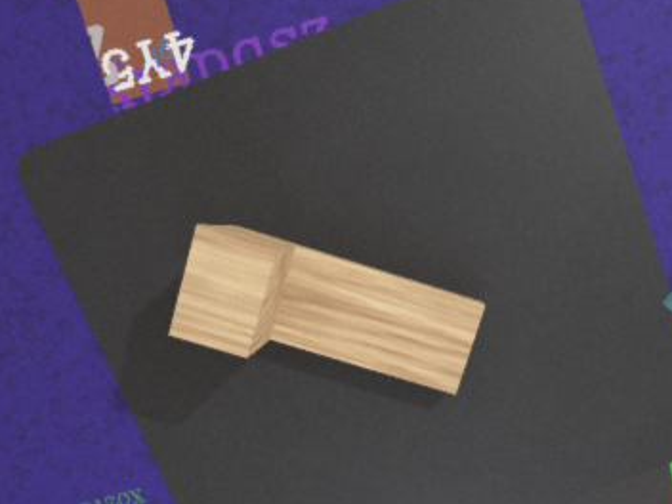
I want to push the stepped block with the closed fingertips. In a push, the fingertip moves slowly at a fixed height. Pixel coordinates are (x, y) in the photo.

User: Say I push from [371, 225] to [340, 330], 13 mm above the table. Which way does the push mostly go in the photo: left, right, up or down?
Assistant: down

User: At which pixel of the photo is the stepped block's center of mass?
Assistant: [302, 301]

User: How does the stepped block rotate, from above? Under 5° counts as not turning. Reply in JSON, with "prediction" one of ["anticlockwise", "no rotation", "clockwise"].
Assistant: {"prediction": "clockwise"}
